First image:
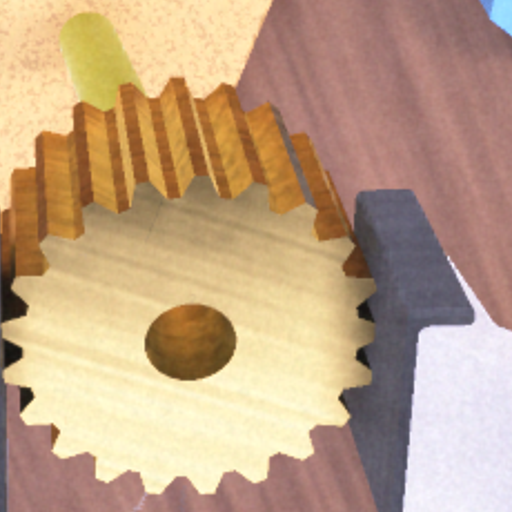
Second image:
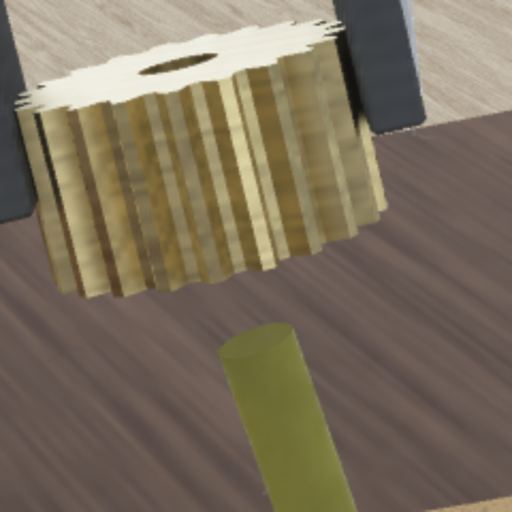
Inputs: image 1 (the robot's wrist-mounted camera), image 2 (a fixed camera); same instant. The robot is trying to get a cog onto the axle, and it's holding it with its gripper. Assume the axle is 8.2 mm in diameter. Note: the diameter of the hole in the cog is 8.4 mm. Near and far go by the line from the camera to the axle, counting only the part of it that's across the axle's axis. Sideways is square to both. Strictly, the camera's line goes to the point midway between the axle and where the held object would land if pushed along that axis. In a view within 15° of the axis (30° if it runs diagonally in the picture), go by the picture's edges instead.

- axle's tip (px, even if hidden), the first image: (147, 180)
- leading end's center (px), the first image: (168, 228)
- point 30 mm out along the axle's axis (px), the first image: (211, 330)
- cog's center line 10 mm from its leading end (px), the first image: (179, 285)
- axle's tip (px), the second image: (255, 340)
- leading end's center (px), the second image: (221, 242)
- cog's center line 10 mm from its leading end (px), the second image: (198, 148)
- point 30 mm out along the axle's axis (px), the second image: (159, 71)
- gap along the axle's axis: 11.1 mm
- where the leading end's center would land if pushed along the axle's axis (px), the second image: (255, 340)
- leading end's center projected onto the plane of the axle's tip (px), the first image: (147, 179)

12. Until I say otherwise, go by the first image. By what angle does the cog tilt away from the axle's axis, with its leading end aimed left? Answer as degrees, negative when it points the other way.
-7

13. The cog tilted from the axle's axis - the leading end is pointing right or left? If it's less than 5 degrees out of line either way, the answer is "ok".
right

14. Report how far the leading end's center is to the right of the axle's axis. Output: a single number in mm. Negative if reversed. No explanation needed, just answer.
0.0

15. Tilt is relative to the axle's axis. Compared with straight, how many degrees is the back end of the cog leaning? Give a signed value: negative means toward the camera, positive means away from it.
+2°

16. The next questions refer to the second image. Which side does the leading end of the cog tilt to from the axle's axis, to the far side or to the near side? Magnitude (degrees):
near side, 4 degrees

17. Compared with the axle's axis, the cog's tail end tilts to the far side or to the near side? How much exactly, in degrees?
far side, 4 degrees
